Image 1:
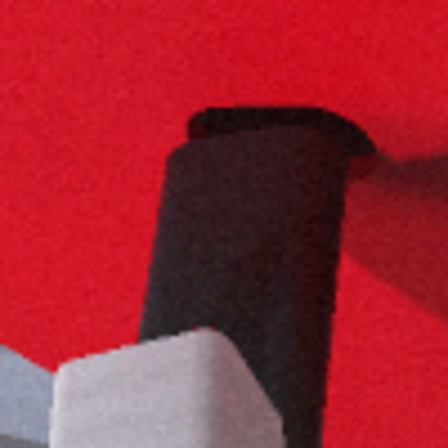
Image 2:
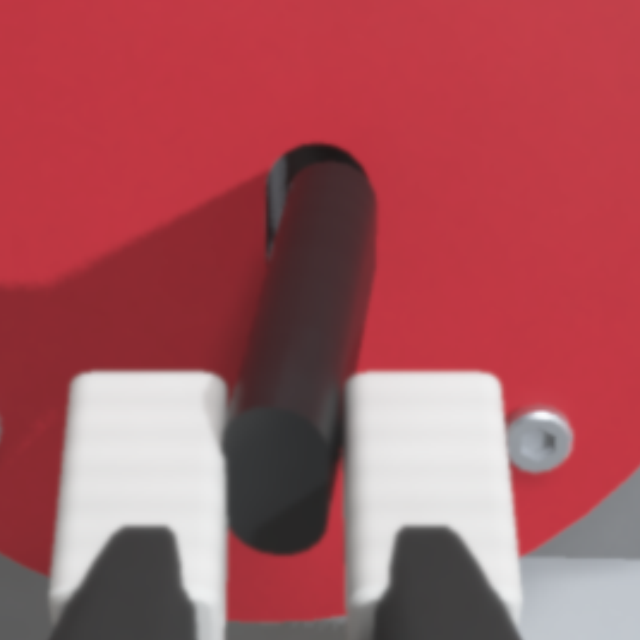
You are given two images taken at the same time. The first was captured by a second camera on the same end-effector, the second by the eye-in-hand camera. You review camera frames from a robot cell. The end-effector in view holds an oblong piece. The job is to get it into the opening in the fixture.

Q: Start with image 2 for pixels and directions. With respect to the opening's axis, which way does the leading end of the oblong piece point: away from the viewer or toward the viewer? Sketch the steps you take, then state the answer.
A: If it were straight, the oblong piece would be seen about 22° from end-on
It's seen about 32° from end-on
Its back end leans 32 - 22 = 10° away from the viewer, so its leading end points toward the viewer
Answer: toward
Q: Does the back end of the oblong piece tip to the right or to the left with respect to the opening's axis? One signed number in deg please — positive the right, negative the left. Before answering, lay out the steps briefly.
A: Leading end at [331, 233]
20 mm back along its center line: [292, 408]
If it were straight, that would be at [325, 362]
The difference has a component of 30.5 px to the left
At about 16.75 px/mm, that's 30.5 / 16.75 = 1.8 mm
Its back end leans asin(1.8 / 20) = 5° that way, so its leading end points to the right
Answer: -5
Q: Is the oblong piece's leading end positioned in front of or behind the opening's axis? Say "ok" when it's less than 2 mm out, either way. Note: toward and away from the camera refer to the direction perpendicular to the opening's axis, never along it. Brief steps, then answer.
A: Image 2: leading end at [331, 233], opening at [317, 226]
Image 1: leading end at [256, 163], opening at [279, 146]
Let g be the gap along the axis, d the offset away from image 2's camera, and s the offset to the right in image 2
s ≈ 1.0 mm
In image 2 it looks 0.4 mm out along the axis: 0.37 g + 0.93 d - 0.01 s = 0.4
In image 1 it looks 1.4 mm out along the axis: 0.83 g - 0.3 d - 0.48 s = 1.4
Solving: g = 2.1 mm, d = -0.4 mm
Answer: ok
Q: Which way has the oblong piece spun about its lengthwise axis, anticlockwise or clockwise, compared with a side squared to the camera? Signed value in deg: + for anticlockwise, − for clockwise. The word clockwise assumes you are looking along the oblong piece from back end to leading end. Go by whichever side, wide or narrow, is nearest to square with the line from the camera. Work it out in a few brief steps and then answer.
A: Across its leading end, its midline runs from [287, 230] to [376, 236]
Square to the camera, that would run from [288, 223] to [375, 243]
So it's rolled about 11° anticlockwise
Answer: 11
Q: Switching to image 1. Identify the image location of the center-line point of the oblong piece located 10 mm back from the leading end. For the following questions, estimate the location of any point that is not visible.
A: [237, 314]
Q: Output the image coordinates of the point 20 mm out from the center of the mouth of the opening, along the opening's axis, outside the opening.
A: [171, 438]
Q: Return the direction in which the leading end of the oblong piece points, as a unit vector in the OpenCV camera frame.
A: [0.11, -0.77, 0.63]
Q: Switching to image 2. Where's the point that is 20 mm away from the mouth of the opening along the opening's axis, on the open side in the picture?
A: [308, 352]
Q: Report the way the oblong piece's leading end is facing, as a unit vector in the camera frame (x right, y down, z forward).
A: [0.14, -0.65, 0.74]
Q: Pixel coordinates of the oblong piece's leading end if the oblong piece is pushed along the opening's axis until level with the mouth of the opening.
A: [332, 221]
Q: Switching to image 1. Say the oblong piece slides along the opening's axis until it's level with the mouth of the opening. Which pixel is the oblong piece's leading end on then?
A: [267, 134]
